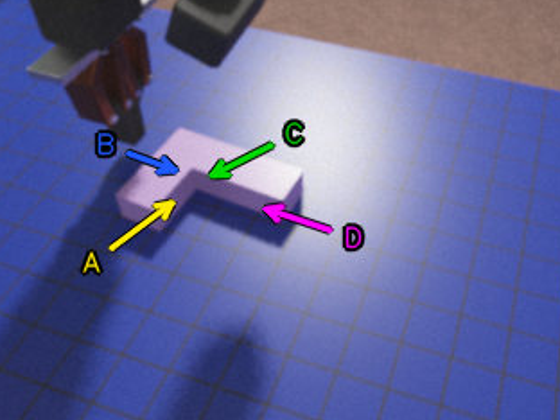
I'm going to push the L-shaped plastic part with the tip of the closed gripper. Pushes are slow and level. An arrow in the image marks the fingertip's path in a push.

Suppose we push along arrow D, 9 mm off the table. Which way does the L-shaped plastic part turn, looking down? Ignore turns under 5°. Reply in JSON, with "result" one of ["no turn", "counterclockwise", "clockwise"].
{"result": "no turn"}
